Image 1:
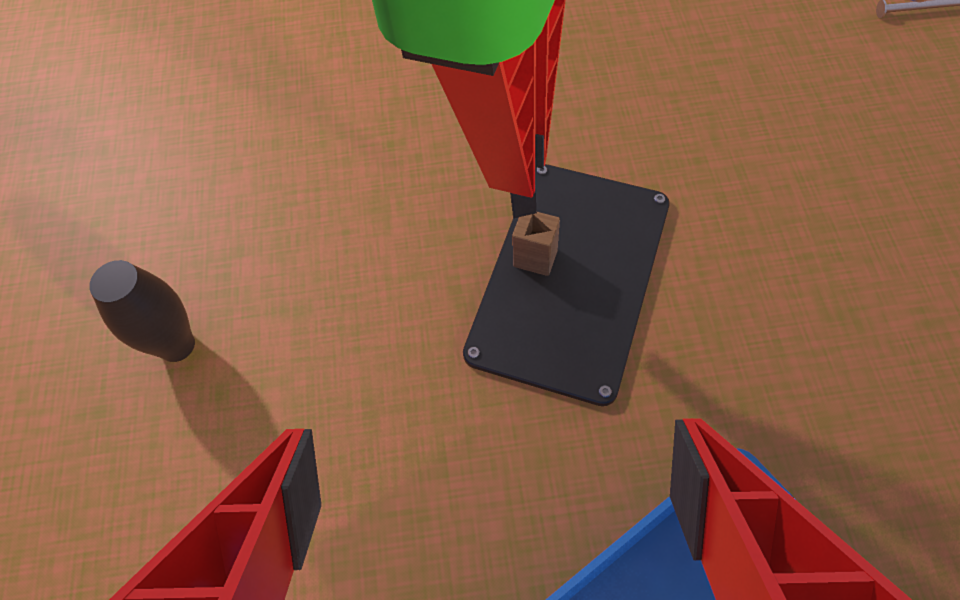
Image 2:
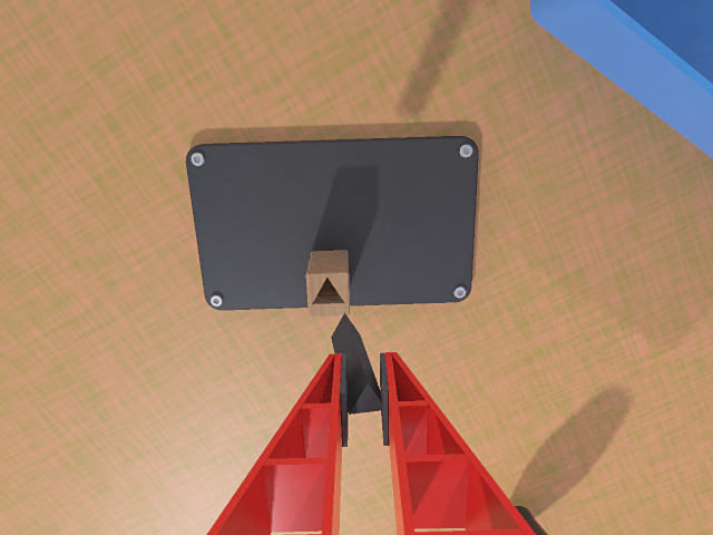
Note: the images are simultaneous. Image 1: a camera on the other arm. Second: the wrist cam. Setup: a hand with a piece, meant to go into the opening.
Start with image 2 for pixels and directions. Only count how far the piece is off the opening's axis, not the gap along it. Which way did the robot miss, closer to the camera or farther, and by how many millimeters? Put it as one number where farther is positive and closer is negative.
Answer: +3.5 mm
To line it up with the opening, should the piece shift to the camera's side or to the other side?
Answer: the camera's side
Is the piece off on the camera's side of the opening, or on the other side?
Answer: the other side
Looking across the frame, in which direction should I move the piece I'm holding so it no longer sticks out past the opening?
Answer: To the left.
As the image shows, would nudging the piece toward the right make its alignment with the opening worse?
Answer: Yes
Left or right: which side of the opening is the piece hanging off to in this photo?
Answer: right
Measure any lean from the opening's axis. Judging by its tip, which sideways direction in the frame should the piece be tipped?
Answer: Right
